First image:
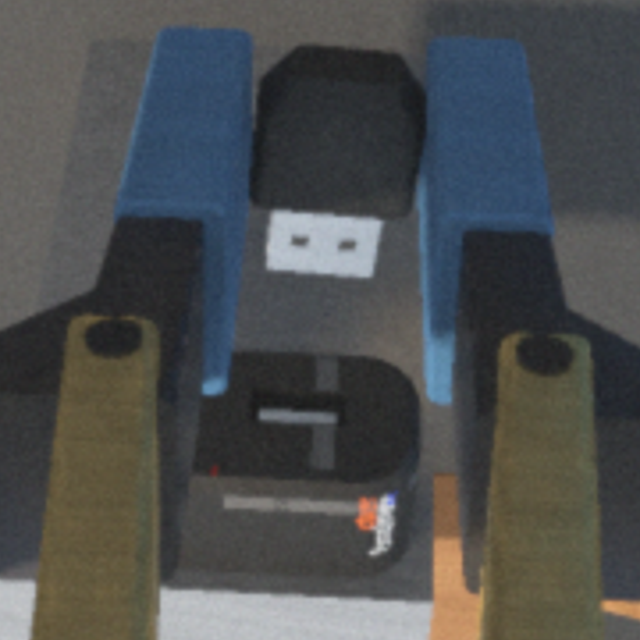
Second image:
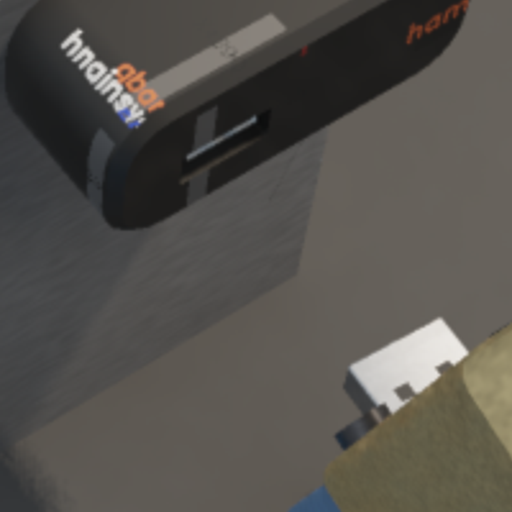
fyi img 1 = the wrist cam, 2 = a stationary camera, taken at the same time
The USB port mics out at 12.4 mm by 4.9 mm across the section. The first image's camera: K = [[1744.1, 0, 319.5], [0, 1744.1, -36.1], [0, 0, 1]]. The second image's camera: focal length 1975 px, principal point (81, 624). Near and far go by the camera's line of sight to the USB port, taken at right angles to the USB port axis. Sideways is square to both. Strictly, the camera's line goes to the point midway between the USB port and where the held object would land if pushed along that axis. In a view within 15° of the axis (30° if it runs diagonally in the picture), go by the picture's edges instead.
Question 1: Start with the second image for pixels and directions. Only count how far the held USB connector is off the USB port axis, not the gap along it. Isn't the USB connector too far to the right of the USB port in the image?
No
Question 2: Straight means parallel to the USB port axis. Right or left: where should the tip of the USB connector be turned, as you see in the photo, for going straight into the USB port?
left
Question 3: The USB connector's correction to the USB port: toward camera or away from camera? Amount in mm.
Away from camera, 2.0 mm.
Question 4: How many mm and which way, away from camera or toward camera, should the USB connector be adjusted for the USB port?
2.0 mm away from the camera.
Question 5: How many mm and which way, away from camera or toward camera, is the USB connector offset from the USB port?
2.0 mm toward the camera.
